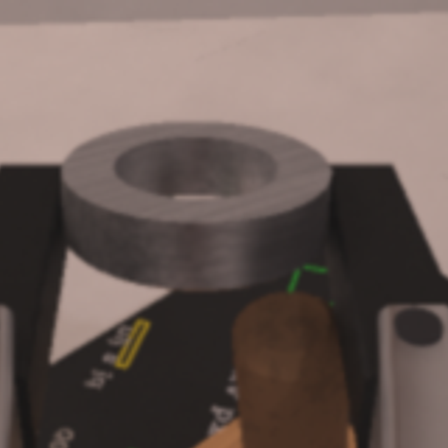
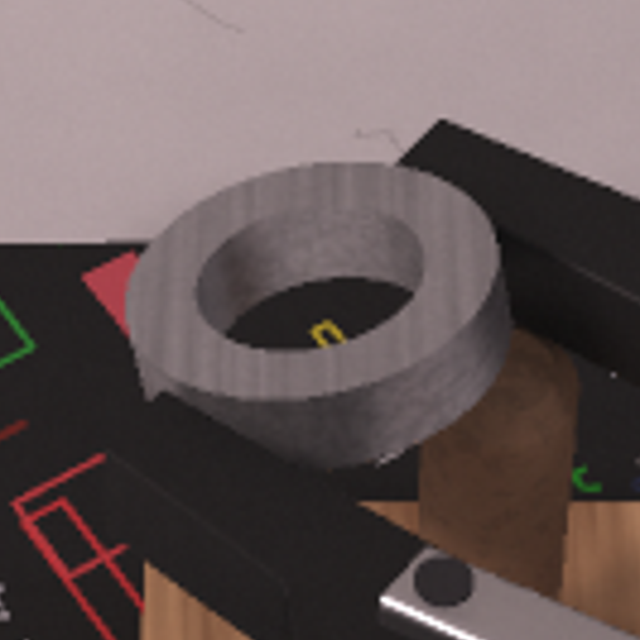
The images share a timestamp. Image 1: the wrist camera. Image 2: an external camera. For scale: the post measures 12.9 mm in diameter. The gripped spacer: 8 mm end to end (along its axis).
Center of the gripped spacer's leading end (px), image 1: (195, 228)
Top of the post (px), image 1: (289, 321)
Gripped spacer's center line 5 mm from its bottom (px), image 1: (196, 188)
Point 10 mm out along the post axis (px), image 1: (286, 254)
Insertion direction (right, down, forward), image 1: [0.08, 0.83, 0.56]
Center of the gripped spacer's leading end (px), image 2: (326, 349)
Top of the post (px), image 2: (502, 370)
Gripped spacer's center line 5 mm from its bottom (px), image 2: (316, 302)
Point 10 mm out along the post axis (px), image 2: (506, 296)
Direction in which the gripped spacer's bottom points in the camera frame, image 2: [0.21, 0.83, 0.51]
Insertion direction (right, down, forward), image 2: [0.04, 0.69, 0.72]
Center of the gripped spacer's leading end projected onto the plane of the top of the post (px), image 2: (326, 384)
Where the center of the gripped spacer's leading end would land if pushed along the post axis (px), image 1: (199, 258)

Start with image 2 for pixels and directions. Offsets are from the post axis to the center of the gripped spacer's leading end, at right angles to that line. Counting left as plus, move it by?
-14.4 mm

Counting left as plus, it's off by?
14.4 mm

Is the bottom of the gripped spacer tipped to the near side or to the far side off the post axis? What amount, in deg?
13.8° to the near side

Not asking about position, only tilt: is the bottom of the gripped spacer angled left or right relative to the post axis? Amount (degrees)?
10.9° right

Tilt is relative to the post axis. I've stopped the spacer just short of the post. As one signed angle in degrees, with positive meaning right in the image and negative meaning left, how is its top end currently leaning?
-10.9°

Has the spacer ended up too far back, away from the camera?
No

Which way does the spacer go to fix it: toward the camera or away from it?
Away from the camera, 2.3 mm.

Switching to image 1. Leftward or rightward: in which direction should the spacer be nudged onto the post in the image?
Rightward
